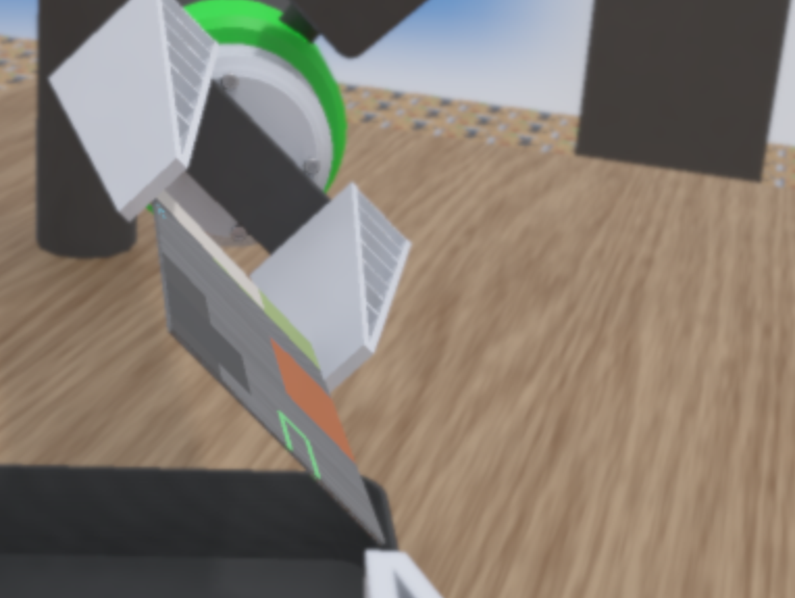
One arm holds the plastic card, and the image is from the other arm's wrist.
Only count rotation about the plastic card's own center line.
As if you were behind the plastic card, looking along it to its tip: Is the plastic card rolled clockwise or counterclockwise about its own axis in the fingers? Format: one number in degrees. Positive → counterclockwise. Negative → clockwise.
2

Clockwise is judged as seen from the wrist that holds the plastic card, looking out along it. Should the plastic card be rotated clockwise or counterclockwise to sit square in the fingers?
clockwise

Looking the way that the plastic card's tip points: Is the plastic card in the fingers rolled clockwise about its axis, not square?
no

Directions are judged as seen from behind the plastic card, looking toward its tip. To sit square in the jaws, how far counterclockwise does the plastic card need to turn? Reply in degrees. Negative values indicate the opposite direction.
-2
